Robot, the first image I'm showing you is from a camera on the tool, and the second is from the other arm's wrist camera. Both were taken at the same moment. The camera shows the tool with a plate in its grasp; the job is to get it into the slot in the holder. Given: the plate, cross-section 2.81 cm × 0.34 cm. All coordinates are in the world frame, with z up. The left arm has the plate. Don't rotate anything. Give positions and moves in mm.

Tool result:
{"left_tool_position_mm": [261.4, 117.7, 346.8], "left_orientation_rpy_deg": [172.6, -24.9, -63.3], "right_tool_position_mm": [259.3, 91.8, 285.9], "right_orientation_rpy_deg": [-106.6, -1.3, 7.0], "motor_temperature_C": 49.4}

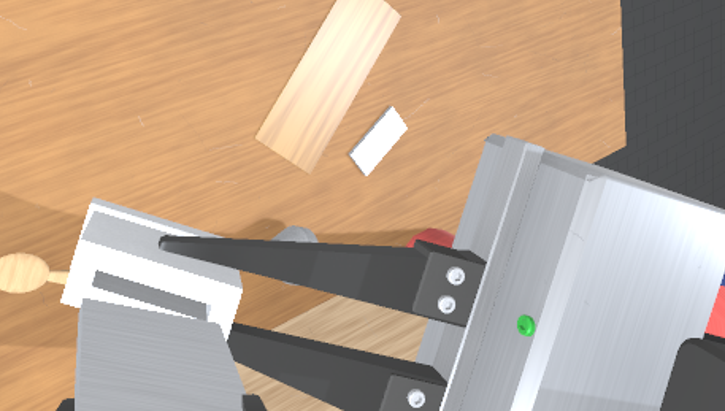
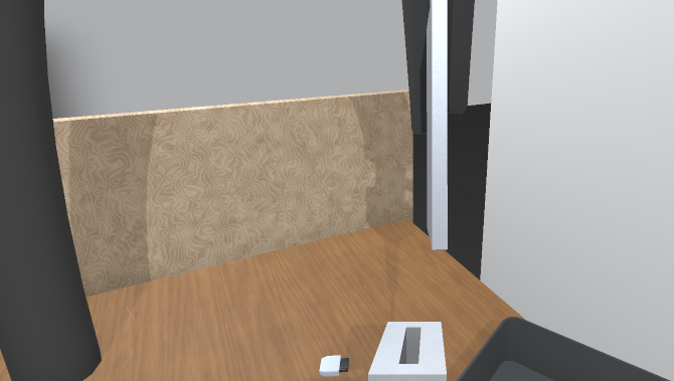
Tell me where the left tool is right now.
[261.4, 117.7, 346.8]
